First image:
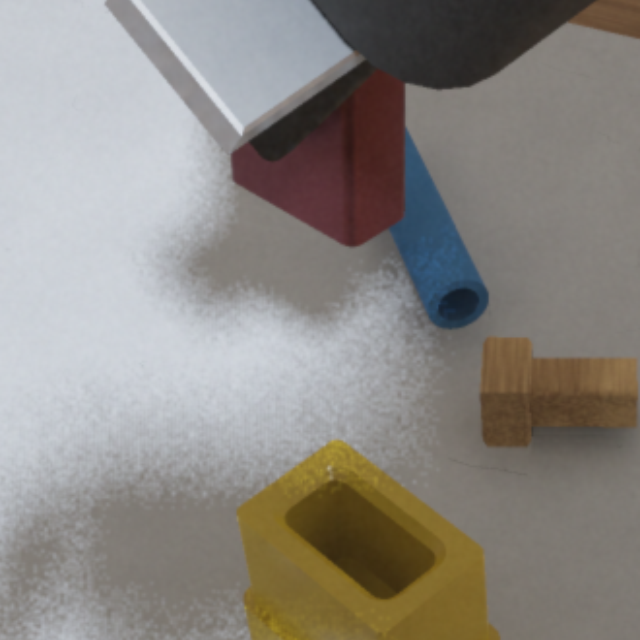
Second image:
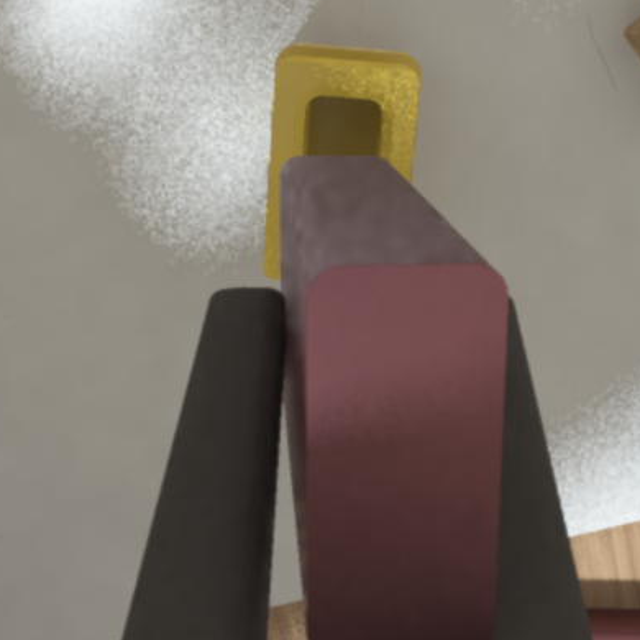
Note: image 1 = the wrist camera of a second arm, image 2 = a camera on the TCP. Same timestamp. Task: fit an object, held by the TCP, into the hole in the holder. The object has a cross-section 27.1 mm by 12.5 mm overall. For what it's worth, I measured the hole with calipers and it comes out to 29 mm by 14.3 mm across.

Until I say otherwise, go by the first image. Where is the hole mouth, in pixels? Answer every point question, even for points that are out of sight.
(358, 531)
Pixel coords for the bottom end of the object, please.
(317, 195)
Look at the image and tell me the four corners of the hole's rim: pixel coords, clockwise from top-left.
(276, 510), (334, 468), (442, 552), (383, 598)
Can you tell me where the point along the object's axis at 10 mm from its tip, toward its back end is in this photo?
(315, 140)
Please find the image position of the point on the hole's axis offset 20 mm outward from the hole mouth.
(348, 456)
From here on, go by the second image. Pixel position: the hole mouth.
(339, 177)
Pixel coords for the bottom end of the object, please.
(336, 277)
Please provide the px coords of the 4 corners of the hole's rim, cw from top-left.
(306, 94), (385, 101), (371, 257), (294, 251)
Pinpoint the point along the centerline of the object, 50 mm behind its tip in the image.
(401, 463)
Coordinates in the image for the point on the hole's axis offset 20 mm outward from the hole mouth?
(337, 195)
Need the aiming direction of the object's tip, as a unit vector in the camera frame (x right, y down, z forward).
[-0.09, -0.23, 0.97]
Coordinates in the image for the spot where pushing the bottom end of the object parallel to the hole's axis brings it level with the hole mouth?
(344, 175)
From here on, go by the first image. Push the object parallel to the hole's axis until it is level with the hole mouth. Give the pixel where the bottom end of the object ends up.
(360, 526)
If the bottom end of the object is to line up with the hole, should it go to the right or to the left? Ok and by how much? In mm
Left, 0.5 mm
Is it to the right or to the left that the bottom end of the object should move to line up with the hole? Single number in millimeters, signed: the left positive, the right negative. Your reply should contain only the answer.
+0.5
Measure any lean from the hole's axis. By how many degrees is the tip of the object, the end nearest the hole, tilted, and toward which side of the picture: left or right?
4.5° to the left
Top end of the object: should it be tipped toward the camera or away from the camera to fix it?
toward
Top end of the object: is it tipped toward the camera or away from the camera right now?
away
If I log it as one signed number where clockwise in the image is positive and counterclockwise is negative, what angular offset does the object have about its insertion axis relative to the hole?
-4.2°
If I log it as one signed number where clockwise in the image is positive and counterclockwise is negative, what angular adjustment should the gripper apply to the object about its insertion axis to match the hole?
4.2°
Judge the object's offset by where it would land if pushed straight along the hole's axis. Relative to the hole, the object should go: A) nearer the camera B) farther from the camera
A
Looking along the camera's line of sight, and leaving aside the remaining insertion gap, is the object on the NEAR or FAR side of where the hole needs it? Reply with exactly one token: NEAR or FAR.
FAR
